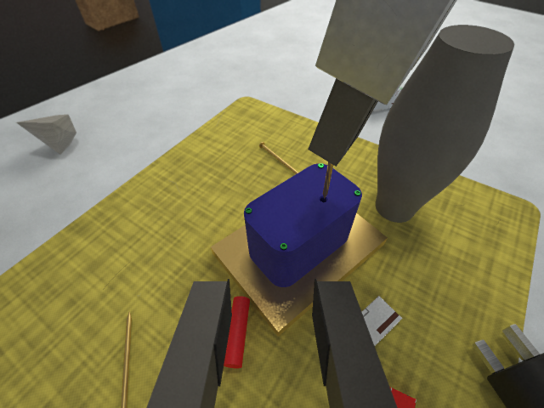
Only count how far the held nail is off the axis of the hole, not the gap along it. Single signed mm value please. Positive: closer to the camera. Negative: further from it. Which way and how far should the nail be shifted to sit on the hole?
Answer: -2.5
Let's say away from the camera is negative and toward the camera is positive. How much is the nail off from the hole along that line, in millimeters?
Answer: +2.5 mm
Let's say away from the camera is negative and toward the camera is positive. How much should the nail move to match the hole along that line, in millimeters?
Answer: -2.5 mm
